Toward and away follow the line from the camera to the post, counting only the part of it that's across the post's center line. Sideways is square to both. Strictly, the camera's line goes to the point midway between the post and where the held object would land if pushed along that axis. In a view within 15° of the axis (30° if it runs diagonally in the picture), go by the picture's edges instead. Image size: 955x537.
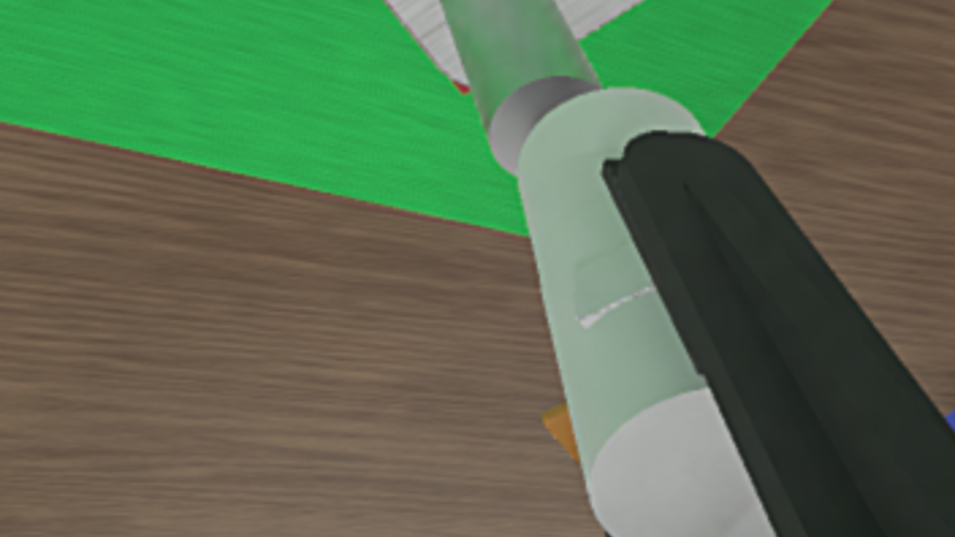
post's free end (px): x=552, y=130
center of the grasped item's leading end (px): x=611, y=165
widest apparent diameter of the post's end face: 129 px
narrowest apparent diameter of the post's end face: 102 px
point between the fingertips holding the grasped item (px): x=636, y=260
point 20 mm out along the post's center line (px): x=602, y=241
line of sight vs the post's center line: 36°
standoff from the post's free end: 9.0 mm
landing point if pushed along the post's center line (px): x=588, y=120
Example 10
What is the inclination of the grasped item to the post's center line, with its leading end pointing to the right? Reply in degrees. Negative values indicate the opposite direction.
4
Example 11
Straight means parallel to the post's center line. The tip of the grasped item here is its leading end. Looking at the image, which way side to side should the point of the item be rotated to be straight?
Left
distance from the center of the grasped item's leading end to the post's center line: 4.0 mm
